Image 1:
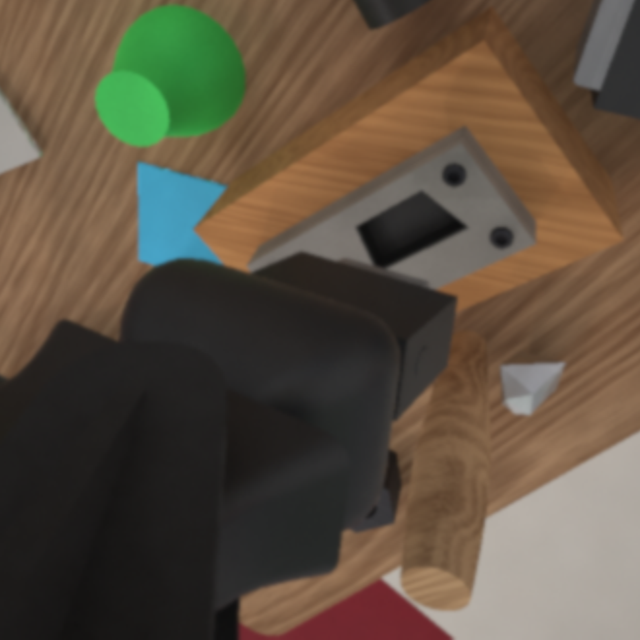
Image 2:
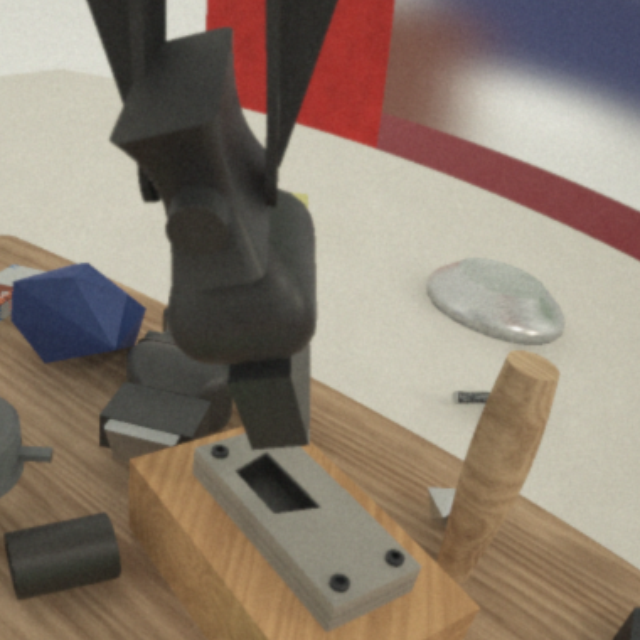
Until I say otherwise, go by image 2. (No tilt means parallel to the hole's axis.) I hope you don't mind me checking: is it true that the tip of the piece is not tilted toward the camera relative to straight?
Yes
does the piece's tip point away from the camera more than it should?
yes
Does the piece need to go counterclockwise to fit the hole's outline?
Yes
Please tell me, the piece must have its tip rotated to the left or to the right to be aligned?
To the left.
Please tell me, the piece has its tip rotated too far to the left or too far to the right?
Too far to the right.
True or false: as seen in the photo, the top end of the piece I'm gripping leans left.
True
